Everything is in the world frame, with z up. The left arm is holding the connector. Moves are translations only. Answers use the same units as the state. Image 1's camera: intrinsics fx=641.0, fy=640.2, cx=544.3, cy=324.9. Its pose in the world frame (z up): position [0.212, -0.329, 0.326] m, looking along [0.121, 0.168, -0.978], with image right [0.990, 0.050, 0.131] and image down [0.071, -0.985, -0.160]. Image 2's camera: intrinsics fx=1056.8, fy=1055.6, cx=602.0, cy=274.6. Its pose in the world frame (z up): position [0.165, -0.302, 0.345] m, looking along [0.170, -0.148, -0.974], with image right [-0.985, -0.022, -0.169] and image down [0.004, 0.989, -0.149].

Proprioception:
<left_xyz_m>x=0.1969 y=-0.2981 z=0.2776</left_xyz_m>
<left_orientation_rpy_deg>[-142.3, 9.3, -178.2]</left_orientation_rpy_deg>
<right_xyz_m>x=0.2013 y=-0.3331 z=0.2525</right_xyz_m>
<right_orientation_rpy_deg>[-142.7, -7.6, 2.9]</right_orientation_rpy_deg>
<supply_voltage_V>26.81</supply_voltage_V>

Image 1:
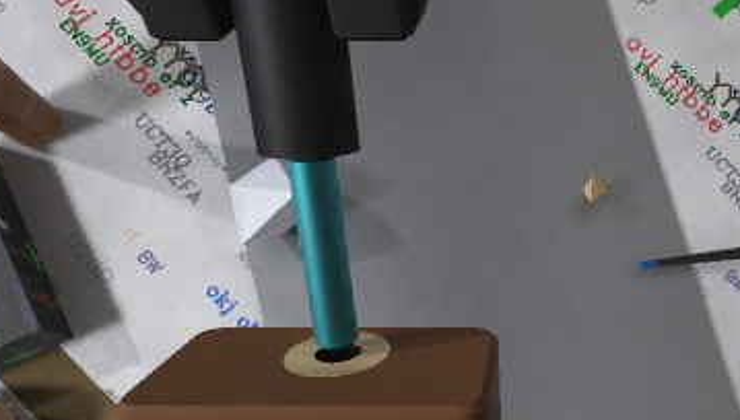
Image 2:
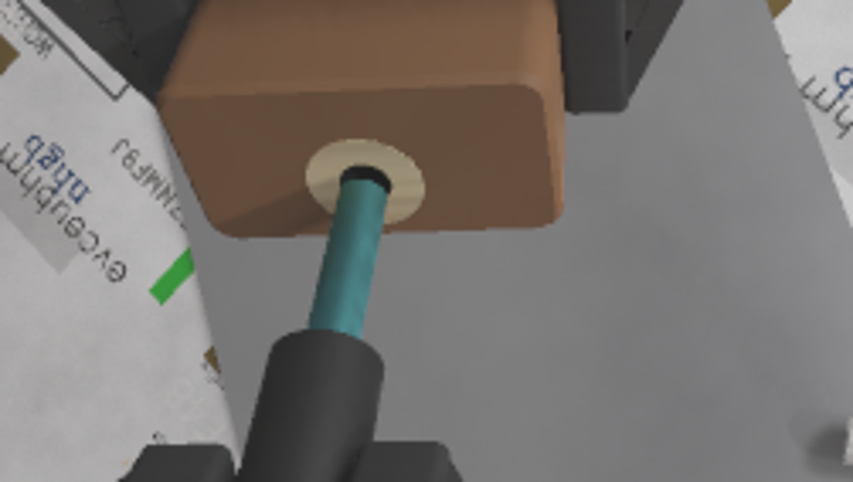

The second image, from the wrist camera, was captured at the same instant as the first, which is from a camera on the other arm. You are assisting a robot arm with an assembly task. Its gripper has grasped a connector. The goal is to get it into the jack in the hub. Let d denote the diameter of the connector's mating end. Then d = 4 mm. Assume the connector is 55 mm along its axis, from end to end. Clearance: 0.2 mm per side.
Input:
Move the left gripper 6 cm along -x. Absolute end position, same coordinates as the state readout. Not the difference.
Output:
x=0.1369 y=-0.2981 z=0.2776
